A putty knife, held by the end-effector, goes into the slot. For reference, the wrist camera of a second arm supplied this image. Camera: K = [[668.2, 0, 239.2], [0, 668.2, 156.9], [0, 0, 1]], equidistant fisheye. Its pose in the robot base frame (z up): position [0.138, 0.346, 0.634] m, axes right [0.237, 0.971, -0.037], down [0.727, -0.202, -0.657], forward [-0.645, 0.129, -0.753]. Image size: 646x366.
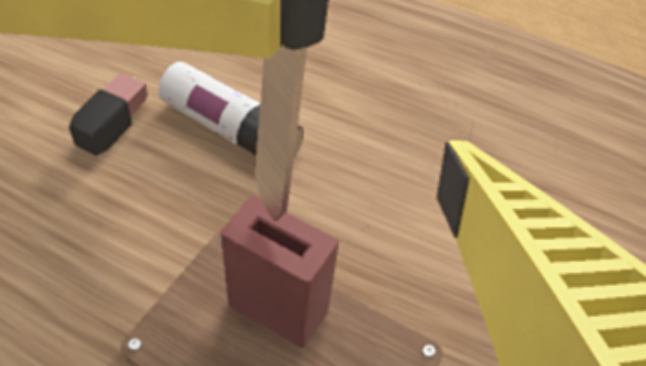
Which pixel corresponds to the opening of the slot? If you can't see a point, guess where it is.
[279, 236]
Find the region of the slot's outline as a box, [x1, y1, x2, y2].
[250, 218, 309, 255]
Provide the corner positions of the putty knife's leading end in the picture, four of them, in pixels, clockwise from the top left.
[260, 202], [264, 201], [277, 220], [274, 222]
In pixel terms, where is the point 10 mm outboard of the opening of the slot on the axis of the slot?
[279, 217]
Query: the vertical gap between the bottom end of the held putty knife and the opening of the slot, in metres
0.008
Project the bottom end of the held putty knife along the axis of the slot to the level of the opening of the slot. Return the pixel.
[269, 227]
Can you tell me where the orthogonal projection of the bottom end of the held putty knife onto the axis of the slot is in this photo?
[279, 220]
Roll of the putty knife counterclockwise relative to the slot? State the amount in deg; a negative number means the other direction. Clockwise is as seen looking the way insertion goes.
-30
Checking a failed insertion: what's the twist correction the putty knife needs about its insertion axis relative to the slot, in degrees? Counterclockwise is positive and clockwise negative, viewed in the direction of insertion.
30°
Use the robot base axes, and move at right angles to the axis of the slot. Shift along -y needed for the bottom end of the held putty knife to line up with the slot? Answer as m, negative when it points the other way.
-0.002
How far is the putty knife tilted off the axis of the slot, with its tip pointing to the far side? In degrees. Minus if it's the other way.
-7
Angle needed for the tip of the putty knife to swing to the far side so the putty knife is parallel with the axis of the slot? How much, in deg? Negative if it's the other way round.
7
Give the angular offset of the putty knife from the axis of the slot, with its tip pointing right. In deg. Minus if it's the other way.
-4
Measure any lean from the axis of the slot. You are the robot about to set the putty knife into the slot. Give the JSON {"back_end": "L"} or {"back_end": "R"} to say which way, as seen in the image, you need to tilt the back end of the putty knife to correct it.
{"back_end": "L"}
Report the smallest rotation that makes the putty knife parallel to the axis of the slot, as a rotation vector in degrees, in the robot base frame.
[6, 5, 0]
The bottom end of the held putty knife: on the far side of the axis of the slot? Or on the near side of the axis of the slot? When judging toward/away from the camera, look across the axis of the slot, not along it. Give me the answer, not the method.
Far side
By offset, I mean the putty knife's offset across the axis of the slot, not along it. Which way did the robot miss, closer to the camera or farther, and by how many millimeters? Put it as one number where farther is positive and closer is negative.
+4 mm
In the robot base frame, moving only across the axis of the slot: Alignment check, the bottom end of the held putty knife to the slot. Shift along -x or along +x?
+x
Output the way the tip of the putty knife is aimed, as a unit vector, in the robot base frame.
[0.09, -0.10, -0.99]
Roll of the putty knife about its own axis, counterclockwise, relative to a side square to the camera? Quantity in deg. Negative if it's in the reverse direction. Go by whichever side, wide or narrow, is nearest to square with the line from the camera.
31
